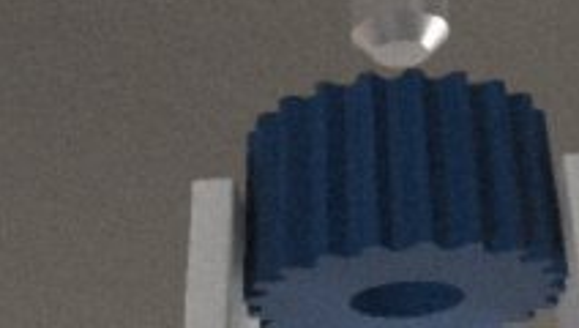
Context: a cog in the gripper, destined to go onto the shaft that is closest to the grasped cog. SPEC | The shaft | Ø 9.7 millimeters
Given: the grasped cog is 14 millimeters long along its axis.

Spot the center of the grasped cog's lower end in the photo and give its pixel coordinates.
(397,136)
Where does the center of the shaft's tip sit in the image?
(401,53)
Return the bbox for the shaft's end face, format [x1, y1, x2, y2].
[372, 40, 430, 67]
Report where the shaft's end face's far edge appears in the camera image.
(402,67)
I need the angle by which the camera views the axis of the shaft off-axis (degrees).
64
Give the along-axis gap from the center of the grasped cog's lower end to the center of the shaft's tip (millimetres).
8.3
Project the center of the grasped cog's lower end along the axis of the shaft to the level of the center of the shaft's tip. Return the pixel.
(393,53)
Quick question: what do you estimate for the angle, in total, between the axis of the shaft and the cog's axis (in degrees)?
0
